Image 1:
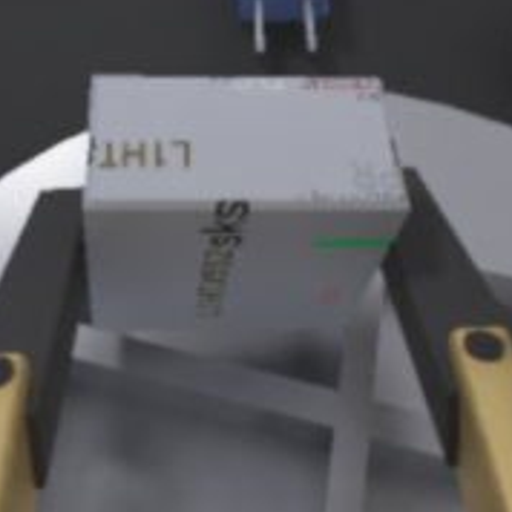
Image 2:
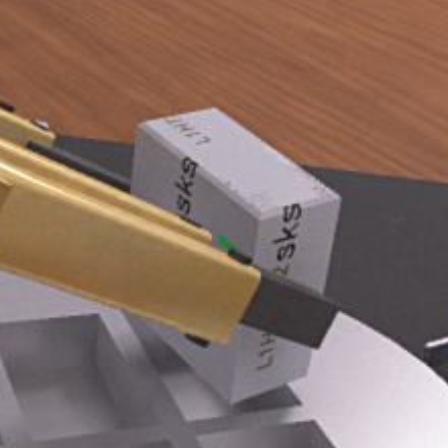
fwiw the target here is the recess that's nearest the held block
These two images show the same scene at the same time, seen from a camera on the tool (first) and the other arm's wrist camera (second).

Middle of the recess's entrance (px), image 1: (215, 281)
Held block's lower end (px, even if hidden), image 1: (217, 270)
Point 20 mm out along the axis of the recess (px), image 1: (210, 230)
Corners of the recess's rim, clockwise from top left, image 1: (114, 190), (357, 243), (339, 391), (67, 321)
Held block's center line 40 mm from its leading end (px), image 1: (239, 158)
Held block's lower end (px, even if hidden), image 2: (209, 338)
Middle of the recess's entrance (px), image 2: (207, 355)
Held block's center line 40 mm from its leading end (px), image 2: (232, 182)
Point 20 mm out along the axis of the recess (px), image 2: (214, 275)
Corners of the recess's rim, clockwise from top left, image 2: (121, 311), (224, 300), (303, 405), (186, 421)
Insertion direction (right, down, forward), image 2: [-0.08, 0.94, 0.33]
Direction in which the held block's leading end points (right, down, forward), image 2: [-0.13, 0.89, 0.44]
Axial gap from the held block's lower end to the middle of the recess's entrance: 4.6 mm
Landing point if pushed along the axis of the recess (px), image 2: (208, 356)
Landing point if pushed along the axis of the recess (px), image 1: (218, 281)
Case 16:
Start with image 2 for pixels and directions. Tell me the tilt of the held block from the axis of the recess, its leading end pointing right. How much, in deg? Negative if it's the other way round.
-2.8
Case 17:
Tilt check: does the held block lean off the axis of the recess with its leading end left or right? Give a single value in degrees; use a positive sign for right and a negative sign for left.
-2.8
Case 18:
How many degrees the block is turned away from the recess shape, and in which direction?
16.6° counterclockwise
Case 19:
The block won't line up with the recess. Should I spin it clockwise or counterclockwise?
Spin it 16.6° clockwise.
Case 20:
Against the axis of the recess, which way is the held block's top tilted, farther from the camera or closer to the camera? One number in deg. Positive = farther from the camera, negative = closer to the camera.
-6.8
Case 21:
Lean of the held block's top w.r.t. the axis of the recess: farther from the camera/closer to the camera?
Closer
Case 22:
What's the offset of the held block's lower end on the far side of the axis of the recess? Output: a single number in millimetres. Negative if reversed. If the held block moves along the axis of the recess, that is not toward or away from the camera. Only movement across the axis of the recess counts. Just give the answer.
-0.4
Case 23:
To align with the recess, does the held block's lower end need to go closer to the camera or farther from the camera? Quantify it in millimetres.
Farther, 0.4 mm
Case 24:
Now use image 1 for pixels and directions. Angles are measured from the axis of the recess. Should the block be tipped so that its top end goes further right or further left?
left
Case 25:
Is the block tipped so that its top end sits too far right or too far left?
right
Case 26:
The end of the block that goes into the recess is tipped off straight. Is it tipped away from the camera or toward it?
away
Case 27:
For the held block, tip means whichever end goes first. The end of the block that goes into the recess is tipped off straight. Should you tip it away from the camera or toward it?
toward
